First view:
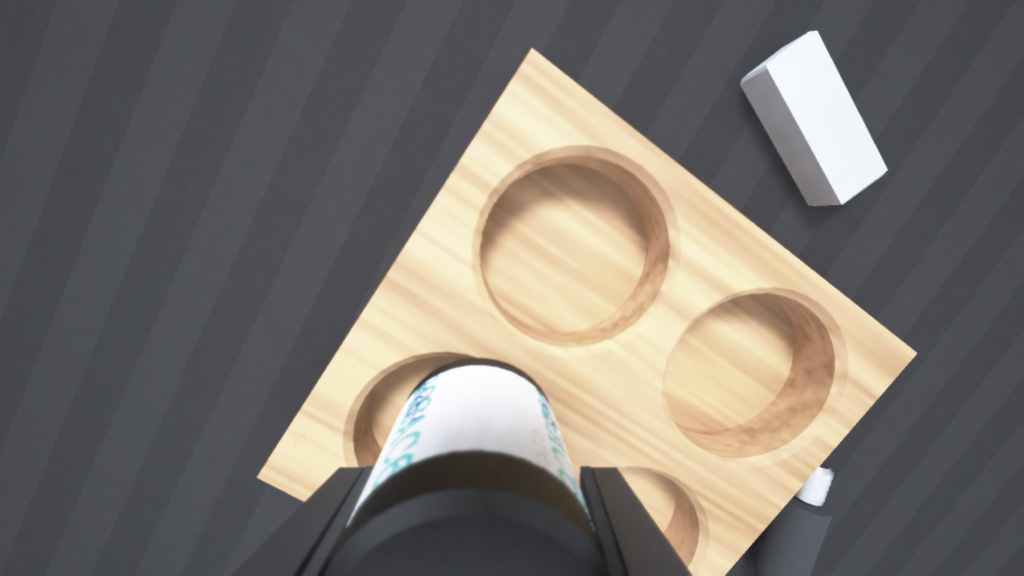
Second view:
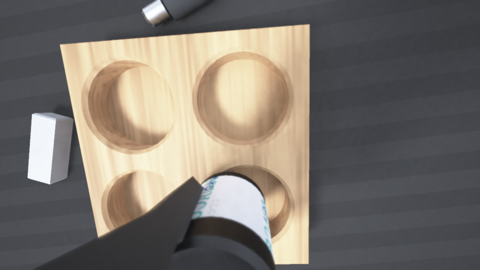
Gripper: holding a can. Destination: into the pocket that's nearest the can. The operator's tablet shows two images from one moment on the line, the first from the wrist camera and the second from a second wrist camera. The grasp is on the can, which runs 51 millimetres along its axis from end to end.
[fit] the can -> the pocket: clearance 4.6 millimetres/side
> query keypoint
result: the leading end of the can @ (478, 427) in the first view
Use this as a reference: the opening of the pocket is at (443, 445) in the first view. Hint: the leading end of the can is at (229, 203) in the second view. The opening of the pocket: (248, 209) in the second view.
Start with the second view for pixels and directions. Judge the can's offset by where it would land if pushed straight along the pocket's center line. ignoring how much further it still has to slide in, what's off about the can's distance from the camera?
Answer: it's too close
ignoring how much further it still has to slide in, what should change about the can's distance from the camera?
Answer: make it farther
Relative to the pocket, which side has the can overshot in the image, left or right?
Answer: Left
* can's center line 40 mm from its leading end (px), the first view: (471, 561)
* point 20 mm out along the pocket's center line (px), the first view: (432, 500)
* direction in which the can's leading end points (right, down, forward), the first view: [-0.06, -0.16, 0.98]
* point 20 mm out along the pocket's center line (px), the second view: (248, 233)
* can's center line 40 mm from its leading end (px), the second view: (215, 268)
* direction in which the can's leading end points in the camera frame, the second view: [0.06, -0.16, 0.99]
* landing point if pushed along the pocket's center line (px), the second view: (230, 202)
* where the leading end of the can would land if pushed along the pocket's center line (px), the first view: (478, 424)
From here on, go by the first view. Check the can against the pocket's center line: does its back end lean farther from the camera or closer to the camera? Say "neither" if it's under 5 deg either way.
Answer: neither
